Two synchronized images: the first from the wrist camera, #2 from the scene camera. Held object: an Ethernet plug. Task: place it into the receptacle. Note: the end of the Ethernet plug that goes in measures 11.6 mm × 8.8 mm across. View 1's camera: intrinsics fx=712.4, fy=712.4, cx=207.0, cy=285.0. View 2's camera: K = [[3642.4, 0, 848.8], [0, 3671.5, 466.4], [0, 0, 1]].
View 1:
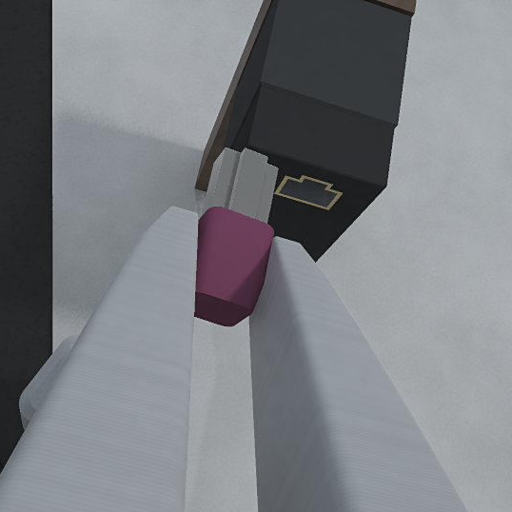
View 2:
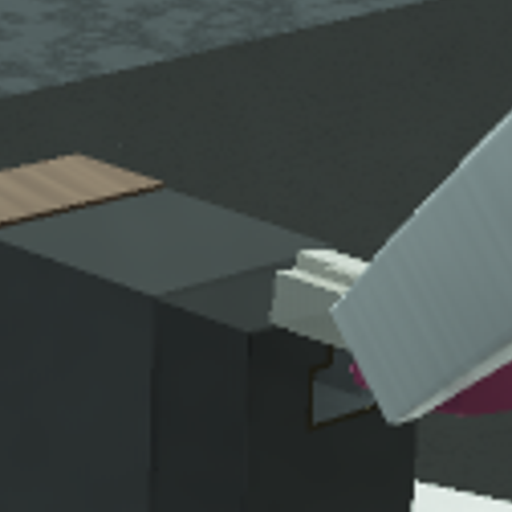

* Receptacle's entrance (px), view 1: (307, 193)
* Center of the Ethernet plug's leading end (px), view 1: (246, 164)
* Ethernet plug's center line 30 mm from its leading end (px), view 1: (216, 299)
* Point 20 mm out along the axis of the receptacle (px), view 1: (294, 268)
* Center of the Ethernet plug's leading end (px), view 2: (304, 293)
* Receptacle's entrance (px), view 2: (345, 388)
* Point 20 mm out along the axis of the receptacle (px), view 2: (458, 429)
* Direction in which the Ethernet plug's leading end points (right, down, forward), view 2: [-0.80, -0.28, 0.53]
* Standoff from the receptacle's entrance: 10 mm
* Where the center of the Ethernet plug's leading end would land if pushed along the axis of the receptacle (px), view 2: (247, 273)
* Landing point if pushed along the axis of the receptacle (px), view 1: (255, 124)

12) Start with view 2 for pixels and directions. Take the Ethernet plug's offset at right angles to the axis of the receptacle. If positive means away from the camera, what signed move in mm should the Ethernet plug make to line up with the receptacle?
+25 mm

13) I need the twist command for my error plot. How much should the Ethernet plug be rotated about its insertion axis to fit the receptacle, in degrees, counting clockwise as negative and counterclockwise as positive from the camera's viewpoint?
8°

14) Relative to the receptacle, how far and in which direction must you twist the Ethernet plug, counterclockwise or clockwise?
Twist it 8° counterclockwise.

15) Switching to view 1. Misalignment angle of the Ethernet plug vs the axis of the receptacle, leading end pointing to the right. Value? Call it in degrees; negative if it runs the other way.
0
